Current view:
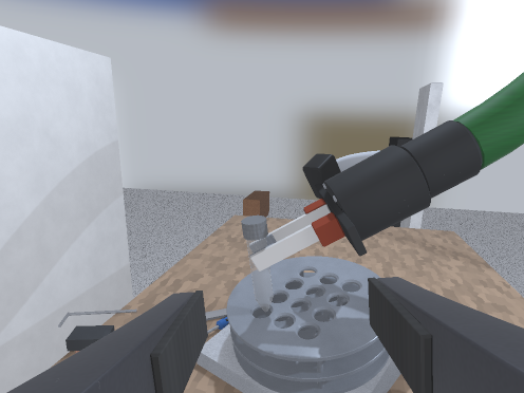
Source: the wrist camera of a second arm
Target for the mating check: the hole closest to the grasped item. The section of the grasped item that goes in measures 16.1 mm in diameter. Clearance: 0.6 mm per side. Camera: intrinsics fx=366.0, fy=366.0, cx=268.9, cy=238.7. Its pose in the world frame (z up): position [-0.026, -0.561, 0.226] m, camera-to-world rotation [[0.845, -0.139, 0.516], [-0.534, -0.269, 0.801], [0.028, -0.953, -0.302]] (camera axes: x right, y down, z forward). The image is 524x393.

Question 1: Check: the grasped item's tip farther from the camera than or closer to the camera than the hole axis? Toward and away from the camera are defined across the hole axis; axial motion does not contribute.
Closer

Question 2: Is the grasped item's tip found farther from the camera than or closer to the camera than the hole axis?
Closer

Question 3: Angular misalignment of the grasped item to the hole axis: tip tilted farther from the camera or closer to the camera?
Closer

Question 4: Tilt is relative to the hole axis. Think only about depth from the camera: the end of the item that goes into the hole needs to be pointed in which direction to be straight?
Away from the camera

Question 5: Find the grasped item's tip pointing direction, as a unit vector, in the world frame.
[0.18, 0.03, -0.98]

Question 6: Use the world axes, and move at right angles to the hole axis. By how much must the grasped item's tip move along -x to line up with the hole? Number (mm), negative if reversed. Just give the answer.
2

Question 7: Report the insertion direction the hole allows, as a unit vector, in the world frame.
[0.20, 0.07, -0.98]

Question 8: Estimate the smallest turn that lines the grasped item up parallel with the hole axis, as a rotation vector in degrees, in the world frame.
[2, -1, 0]
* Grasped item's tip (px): x=266, y=310
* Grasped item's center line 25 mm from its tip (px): x=262, y=286
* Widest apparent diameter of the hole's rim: 19 px
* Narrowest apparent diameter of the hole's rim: 12 px
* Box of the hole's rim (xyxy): [252, 304, 271, 316]
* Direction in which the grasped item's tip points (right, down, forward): [0.11, 0.91, 0.41]
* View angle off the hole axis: 52 degrees
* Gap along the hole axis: 2 mm
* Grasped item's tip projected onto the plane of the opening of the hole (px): x=266, y=312
